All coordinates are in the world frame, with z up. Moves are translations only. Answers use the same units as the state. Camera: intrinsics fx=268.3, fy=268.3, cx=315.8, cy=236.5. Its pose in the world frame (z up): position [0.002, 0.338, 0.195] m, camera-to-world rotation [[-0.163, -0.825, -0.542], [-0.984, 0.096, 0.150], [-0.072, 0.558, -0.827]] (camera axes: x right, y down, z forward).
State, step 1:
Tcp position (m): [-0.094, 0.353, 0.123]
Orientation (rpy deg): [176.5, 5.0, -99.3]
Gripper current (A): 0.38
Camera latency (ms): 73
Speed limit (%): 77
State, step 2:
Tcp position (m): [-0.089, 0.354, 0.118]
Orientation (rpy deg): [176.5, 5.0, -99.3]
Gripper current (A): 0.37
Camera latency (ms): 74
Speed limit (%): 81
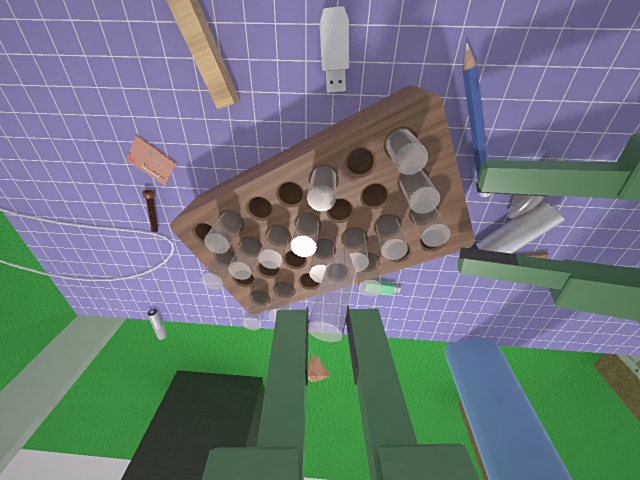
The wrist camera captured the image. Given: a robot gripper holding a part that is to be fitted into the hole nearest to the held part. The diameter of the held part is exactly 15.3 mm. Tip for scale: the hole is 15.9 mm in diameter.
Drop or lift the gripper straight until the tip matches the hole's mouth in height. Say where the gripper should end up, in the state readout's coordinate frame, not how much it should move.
[-0.089, 0.354, 0.079]
